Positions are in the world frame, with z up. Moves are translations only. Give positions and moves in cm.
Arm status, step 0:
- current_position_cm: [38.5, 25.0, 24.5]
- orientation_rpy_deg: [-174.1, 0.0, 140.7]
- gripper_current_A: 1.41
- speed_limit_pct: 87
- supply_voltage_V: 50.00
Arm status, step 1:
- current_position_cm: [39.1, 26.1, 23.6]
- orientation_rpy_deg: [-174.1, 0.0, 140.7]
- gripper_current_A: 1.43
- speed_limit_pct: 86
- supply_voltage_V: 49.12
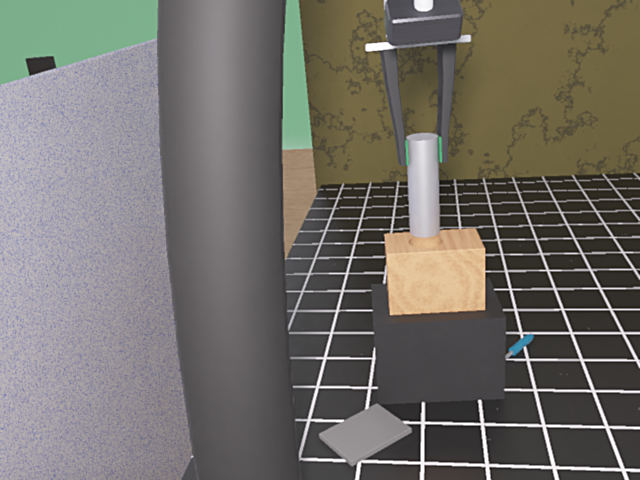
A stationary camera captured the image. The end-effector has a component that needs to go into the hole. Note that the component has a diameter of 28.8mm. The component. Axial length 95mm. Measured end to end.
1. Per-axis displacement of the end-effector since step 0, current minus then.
[0.6, 1.1, -0.9]
